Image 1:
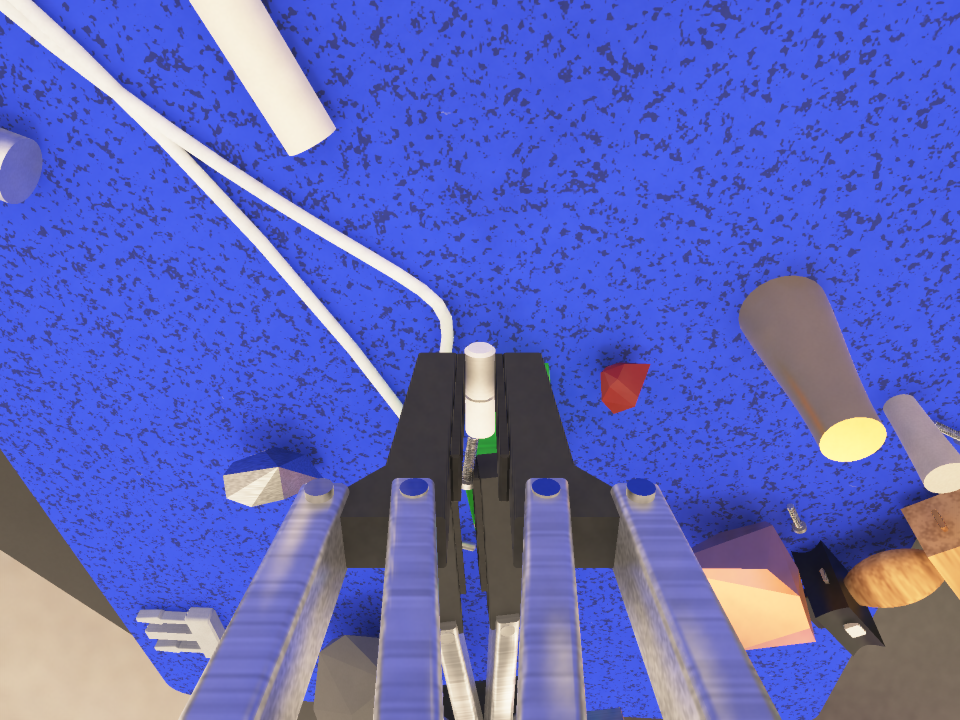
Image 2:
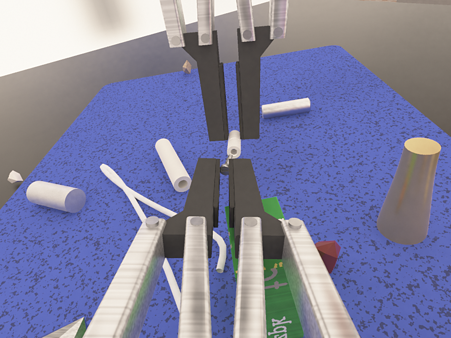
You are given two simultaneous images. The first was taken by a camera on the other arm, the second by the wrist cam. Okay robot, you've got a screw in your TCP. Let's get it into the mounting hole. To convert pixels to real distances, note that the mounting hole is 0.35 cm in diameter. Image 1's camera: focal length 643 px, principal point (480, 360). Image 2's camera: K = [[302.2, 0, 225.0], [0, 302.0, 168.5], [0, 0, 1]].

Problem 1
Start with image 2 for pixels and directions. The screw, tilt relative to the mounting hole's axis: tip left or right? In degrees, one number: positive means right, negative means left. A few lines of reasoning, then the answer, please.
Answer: Tip at (230, 156)
10 mm back along its center line: (227, 165)
If it were straight, that would be at (229, 165)
The difference has a component of 2.8 px left
At about 1.94 px/mm, that's 2.8 / 1.94 = 1.4 mm
Its back end leans asin(1.4 / 10) = 8° that way, so its tip points right
Final answer: 8
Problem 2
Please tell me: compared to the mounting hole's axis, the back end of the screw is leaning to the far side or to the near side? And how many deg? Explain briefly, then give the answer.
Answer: If it were straight, the screw would be seen about 27° from end-on
It's seen about 28° from end-on
Its back end leans 28 - 27 = 1° to the far side, so its tip points to the near side
Final answer: far side, 1°
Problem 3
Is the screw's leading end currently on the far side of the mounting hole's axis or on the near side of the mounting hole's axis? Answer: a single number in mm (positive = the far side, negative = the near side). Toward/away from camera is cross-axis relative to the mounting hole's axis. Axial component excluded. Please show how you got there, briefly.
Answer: Image 2: tip at (230, 156), mounting hole at (233, 152)
Image 1: tip at (473, 436), mounting hole at (480, 429)
Let g be the gap along the axis, d the offset away from image 2's camera, and s the offset to the right in image 2
s ≈ -1.6 mm
In image 2 it looks 2.4 mm out along the axis: 0.44 g + 0.9 d + 0.01 s = 2.4
In image 1 it looks 1.6 mm out along the axis: 0.81 g - 0.58 d - 0.08 s = 1.6
Solving: g = 2.8 mm, d = 1.3 mm
Final answer: 1.3
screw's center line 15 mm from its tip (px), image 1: (466, 480)
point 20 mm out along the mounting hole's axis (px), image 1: (480, 490)
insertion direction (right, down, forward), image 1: [0.00, -0.87, -0.49]
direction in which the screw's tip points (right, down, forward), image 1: [0.14, -0.87, -0.48]
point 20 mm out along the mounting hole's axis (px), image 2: (232, 170)
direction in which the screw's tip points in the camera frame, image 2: [0.19, -0.48, 0.86]
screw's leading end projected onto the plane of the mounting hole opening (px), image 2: (230, 154)
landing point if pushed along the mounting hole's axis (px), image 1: (473, 427)
